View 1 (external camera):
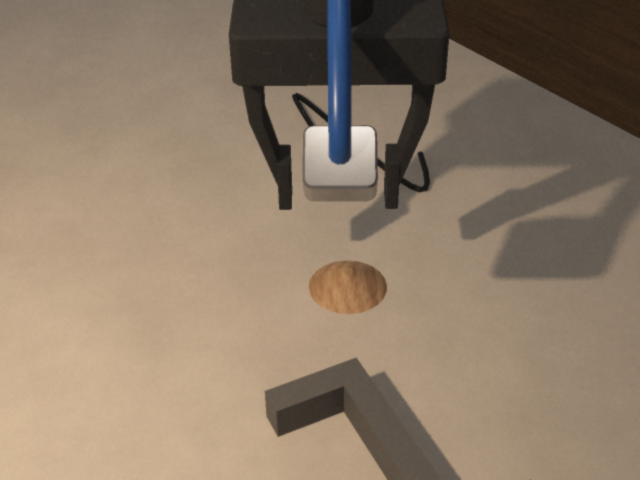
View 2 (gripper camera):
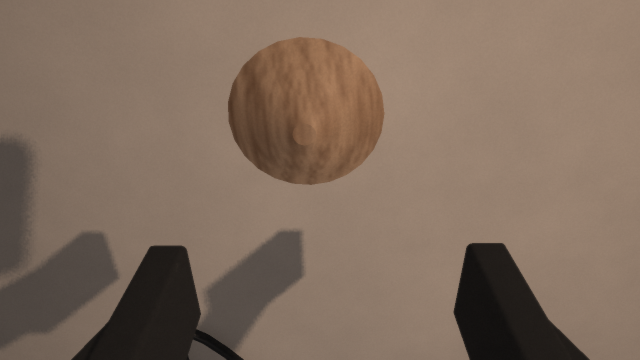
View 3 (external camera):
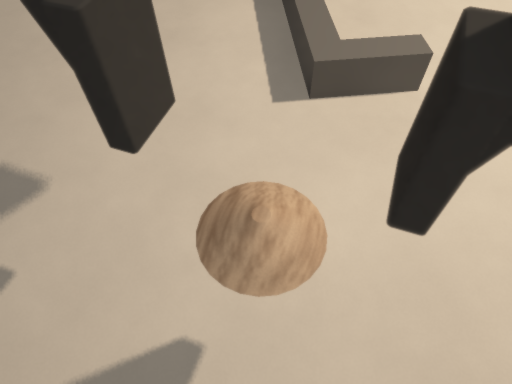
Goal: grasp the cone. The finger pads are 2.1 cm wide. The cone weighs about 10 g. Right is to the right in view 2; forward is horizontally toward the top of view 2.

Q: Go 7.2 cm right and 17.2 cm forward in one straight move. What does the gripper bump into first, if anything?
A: Nothing
